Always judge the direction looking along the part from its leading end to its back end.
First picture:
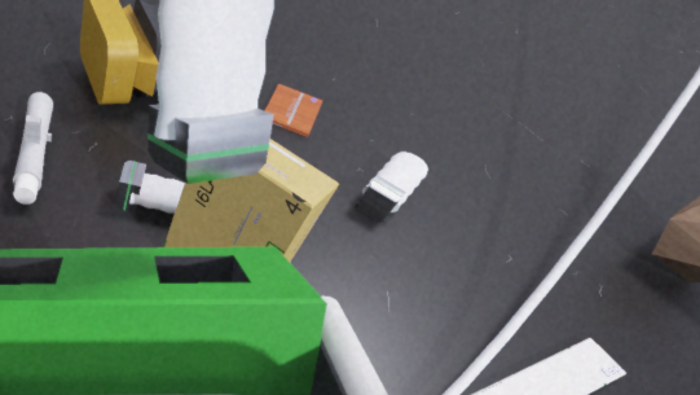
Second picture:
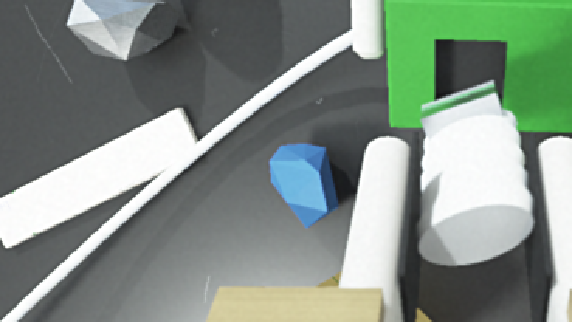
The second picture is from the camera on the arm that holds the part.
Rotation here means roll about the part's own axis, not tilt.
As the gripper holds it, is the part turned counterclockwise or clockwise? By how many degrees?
clockwise, 19°
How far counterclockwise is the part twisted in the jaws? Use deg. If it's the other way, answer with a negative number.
-19
